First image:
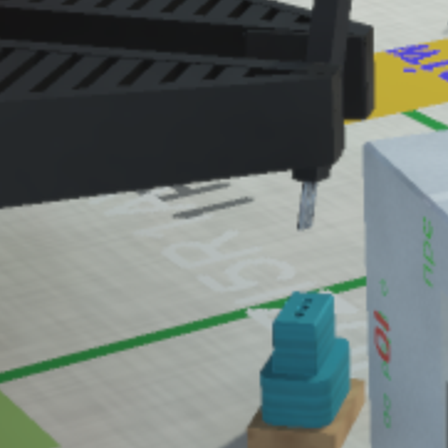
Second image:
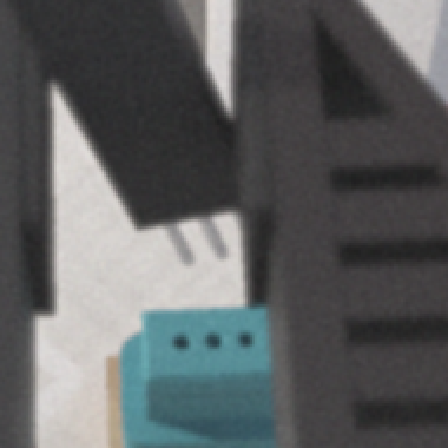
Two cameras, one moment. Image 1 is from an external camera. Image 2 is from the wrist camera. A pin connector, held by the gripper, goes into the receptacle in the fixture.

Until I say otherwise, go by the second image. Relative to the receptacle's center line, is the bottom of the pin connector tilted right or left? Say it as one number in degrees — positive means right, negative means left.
16
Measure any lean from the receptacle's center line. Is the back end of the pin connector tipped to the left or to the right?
left
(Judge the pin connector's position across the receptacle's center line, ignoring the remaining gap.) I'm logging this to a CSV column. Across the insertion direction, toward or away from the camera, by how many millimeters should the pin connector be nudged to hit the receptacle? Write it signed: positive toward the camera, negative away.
0.8
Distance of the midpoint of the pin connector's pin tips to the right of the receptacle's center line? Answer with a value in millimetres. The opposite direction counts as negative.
0.4
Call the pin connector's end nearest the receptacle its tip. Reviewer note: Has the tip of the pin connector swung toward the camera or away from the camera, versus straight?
The tip has swung 4° toward the camera.
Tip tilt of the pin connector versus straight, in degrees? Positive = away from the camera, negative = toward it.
-4°
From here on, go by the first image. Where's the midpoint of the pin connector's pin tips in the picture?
(304, 228)
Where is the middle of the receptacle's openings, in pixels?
(303, 307)
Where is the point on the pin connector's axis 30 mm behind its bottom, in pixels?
(330, 18)
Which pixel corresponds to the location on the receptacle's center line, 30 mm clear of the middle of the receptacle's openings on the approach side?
(295, 110)
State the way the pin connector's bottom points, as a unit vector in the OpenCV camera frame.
[-0.14, 0.98, 0.11]
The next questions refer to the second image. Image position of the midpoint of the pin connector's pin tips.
(222, 254)
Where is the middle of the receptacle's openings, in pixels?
(214, 340)
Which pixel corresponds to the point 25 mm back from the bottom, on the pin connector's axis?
(115, 41)
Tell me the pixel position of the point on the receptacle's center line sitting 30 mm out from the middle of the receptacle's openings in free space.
(220, 133)
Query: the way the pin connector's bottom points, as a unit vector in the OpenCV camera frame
[0.34, 0.53, 0.78]
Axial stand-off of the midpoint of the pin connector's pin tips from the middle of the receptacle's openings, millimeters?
12.5 mm
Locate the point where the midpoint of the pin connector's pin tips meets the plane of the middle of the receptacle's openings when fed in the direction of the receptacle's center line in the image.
(220, 331)
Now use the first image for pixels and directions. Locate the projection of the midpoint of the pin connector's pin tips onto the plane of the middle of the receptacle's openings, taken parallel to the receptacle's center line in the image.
(307, 309)
